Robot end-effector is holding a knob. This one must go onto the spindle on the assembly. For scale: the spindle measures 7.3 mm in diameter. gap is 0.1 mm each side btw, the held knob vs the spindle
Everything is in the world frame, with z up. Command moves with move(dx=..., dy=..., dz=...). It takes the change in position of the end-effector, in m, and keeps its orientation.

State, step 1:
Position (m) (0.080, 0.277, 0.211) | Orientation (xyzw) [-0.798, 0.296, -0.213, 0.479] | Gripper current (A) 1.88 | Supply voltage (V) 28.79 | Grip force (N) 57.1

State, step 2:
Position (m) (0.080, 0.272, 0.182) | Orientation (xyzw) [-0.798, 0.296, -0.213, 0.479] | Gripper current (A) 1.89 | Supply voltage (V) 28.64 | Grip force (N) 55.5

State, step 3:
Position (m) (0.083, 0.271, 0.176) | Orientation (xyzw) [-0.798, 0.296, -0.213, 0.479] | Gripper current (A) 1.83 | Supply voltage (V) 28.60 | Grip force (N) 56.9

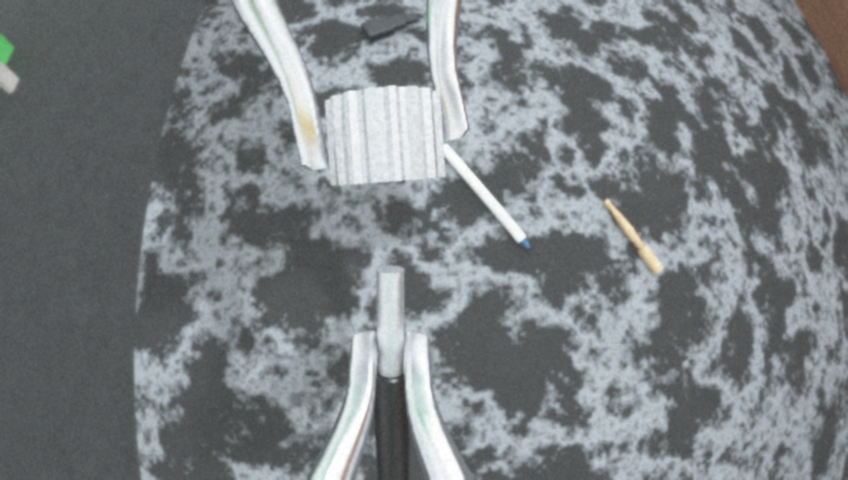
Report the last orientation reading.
[-0.798, 0.296, -0.213, 0.479]

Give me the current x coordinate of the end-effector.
0.083
